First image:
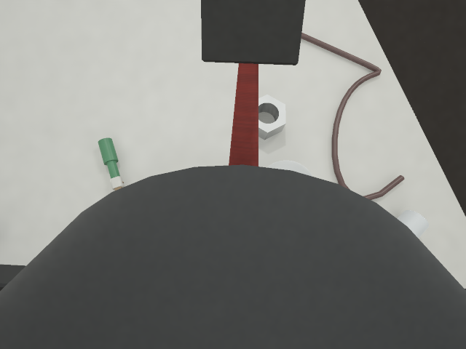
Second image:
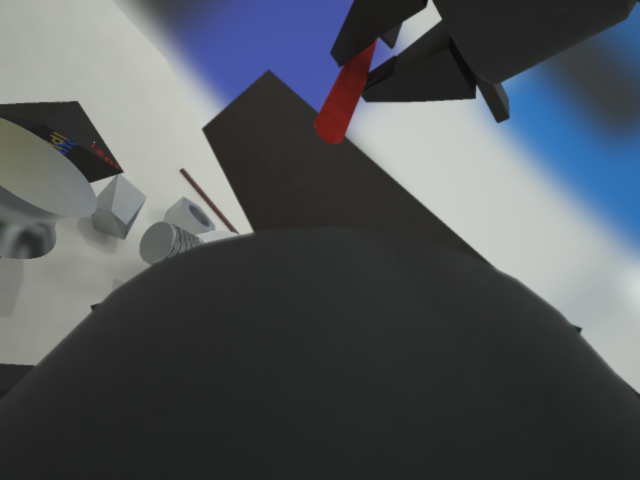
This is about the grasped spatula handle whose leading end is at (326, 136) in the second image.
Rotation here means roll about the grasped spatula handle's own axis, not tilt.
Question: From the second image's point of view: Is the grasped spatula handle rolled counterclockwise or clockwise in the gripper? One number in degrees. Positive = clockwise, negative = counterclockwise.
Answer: -13
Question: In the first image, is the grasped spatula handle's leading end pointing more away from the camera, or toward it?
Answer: Away
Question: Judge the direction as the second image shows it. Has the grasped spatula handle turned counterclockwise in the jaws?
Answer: Yes
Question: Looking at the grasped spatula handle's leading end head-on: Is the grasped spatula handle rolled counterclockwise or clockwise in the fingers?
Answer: Counterclockwise
